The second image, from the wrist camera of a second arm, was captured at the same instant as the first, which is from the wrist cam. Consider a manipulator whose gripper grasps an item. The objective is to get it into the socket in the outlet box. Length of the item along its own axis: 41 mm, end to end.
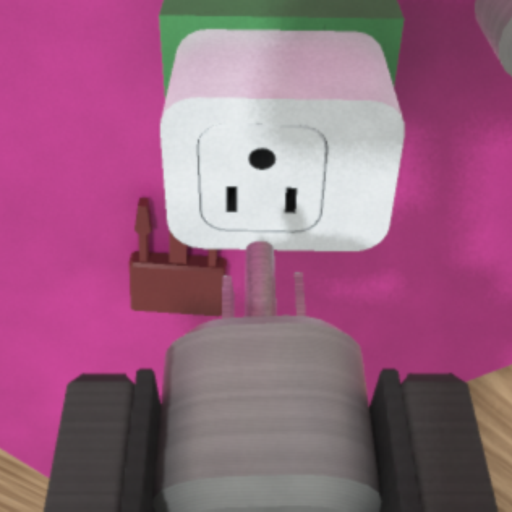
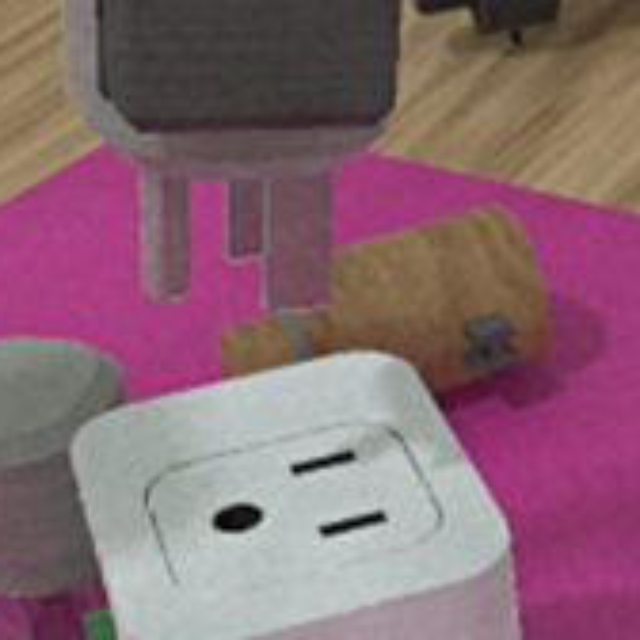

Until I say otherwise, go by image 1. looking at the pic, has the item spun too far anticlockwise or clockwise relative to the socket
anticlockwise

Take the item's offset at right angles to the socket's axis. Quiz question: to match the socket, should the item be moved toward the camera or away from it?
Away from it

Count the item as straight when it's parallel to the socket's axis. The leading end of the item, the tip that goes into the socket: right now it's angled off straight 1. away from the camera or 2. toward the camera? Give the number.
2

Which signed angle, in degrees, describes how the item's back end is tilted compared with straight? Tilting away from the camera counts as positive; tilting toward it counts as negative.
+11°

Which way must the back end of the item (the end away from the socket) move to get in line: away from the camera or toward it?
Toward it
